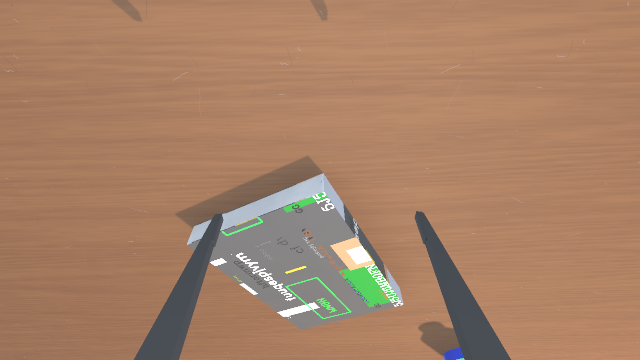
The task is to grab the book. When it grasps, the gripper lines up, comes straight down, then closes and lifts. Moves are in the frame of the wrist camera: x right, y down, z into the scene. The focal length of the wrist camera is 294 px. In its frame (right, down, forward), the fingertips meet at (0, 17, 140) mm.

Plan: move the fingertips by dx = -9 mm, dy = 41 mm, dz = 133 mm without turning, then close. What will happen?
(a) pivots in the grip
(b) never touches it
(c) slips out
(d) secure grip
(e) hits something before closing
e

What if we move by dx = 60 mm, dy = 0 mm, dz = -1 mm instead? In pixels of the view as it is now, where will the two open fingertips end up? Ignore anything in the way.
(348, 216) and (542, 214)

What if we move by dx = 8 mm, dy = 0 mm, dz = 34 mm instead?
(254, 209) and (410, 207)

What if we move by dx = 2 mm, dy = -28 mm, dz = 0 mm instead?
(226, 157) and (419, 155)

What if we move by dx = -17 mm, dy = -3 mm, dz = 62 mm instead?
(227, 201) and (361, 199)
